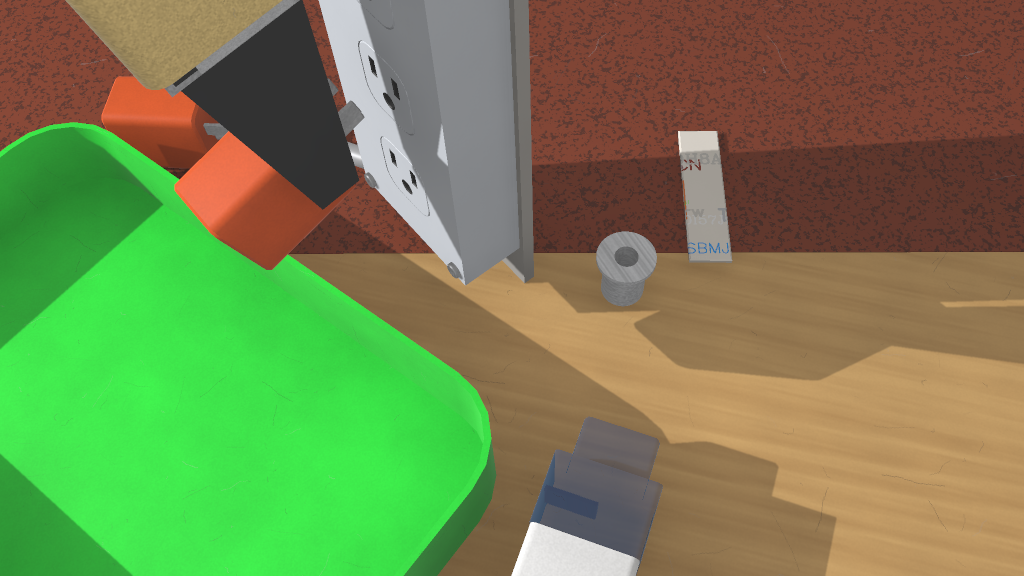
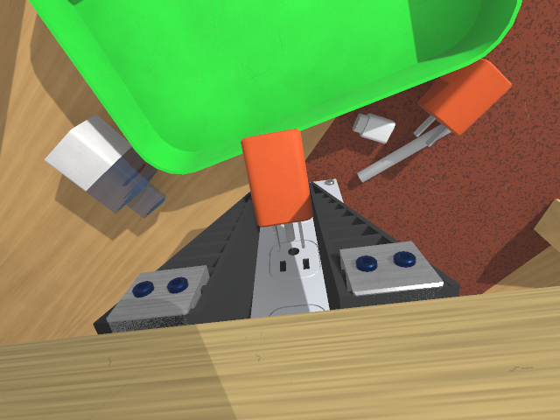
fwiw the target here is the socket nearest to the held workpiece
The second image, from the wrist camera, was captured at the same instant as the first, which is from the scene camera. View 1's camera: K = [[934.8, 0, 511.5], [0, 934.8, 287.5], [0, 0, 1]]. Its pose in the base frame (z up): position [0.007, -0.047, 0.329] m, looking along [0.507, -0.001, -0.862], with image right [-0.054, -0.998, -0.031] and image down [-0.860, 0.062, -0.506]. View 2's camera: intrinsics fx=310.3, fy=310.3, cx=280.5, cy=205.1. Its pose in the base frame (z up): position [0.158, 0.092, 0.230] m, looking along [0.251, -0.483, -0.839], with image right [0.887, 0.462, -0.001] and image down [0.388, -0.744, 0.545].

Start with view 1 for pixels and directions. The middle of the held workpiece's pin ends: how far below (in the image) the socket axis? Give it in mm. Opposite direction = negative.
-2
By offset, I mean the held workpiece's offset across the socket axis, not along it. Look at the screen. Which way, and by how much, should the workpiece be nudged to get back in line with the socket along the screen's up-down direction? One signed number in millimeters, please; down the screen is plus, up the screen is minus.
+2 mm
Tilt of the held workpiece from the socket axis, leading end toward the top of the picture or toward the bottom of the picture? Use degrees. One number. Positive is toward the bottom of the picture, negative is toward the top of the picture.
-13
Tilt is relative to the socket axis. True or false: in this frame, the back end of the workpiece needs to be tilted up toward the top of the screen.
True
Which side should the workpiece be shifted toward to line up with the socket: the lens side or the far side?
the far side
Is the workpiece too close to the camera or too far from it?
Too close
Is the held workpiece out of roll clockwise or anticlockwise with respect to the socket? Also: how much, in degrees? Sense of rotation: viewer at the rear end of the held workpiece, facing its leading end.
anticlockwise, 1°
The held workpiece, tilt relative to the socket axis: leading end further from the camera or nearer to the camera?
nearer
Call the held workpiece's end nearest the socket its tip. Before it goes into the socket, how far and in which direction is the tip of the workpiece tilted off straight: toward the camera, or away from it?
13° toward the camera
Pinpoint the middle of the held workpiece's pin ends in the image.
(352, 102)
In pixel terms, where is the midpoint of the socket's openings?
(386, 89)
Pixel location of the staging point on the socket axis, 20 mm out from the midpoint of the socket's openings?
(335, 119)
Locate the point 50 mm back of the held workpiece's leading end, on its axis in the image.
(240, 213)
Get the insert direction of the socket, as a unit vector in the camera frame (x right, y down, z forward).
[0.78, -0.55, 0.30]
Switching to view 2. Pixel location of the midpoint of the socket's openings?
(294, 258)
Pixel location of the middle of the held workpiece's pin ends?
(291, 244)
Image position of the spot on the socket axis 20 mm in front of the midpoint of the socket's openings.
(289, 230)
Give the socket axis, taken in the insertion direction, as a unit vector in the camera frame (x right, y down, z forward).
[0.15, 0.83, 0.54]
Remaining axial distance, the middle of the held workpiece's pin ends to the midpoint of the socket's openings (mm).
13 mm
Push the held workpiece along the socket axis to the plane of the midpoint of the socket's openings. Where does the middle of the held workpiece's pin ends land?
(294, 262)
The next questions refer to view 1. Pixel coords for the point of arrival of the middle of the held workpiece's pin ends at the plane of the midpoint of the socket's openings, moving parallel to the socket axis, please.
(385, 83)
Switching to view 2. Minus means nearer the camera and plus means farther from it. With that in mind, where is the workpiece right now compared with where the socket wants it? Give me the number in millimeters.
-3 mm
